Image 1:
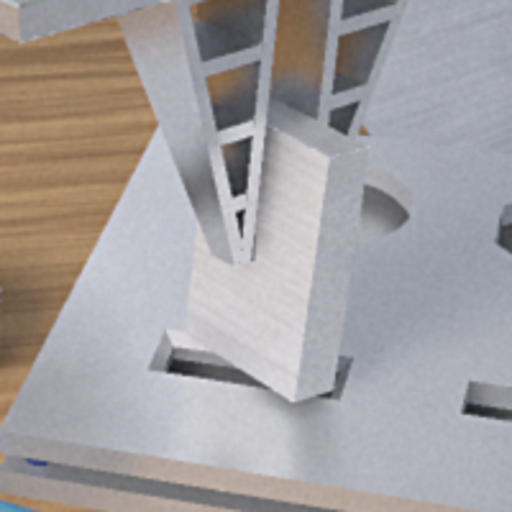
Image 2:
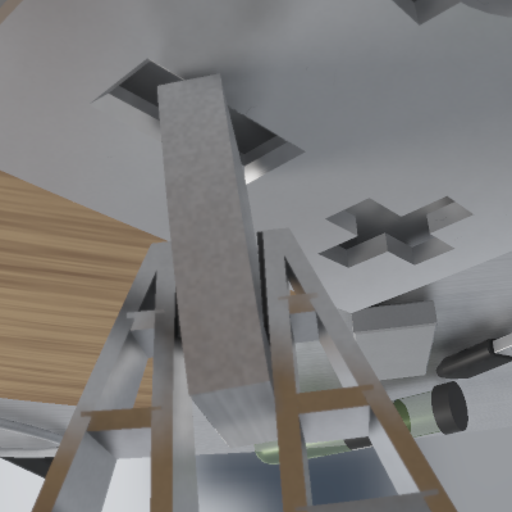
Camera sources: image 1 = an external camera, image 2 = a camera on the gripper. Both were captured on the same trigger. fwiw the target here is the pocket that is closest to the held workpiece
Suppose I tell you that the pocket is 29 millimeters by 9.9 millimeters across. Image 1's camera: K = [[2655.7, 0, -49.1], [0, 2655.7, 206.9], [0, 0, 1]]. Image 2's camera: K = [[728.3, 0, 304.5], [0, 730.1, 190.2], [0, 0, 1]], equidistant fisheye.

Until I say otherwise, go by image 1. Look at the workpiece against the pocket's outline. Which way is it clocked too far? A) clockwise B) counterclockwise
A
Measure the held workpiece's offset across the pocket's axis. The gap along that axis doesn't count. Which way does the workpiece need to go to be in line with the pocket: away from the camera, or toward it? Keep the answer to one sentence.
It needs to go away from the camera.
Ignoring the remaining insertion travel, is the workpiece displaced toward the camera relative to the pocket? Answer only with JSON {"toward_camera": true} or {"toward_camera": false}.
{"toward_camera": true}
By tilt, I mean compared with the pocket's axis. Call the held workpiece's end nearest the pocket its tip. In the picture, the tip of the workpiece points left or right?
left
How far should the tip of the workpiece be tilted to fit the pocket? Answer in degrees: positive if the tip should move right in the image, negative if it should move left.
+4°
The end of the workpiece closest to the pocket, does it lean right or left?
It leans left.
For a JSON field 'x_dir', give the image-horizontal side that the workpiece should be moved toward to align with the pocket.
left
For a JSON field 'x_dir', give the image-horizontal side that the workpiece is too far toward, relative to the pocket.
right
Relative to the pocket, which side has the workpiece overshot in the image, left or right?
Right
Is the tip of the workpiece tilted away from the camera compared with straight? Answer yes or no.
no
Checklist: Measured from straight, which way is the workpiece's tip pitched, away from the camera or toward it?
The tip is pitched 5° toward the camera.
